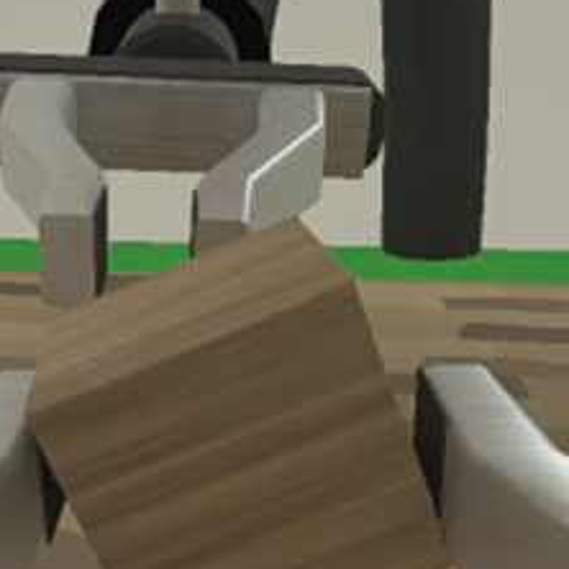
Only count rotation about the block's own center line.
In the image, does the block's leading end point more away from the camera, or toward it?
Away
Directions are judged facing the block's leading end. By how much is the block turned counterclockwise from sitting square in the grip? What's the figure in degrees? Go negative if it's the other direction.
-21
